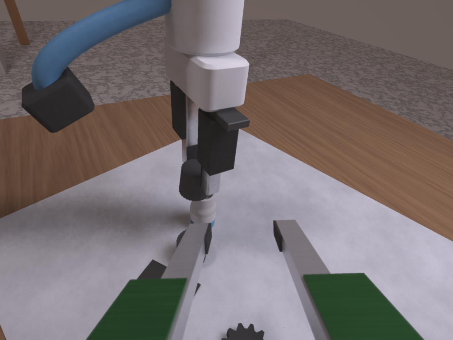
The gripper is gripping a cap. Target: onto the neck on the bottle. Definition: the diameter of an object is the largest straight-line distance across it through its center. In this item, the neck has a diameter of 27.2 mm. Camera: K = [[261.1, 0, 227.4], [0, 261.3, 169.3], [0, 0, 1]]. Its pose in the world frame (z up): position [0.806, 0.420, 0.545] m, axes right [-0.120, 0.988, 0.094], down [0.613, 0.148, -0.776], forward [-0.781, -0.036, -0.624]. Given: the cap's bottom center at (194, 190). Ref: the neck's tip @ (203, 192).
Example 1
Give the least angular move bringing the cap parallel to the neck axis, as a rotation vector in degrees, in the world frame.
[6, 3, 0]
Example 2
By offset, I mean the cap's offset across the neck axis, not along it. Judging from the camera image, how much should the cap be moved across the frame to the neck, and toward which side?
10.9 mm toward the right
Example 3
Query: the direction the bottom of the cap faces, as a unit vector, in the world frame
[0.06, -0.10, -0.99]
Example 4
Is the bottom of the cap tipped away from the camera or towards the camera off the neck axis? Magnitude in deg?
towards, 2 degrees
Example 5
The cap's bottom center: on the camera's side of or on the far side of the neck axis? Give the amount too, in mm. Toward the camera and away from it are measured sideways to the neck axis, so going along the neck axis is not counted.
camera's side, 17.3 mm
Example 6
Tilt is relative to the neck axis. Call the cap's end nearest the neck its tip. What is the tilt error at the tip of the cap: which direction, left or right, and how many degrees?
Left, 6°
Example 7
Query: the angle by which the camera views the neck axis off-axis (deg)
46 degrees
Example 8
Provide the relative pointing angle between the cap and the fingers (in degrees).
7 degrees
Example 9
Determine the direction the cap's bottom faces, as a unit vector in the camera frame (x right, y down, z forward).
[-0.20, 0.79, 0.58]
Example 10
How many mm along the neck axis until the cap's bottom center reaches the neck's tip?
19.3 mm
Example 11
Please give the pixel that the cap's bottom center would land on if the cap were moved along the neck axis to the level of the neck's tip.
(193, 203)
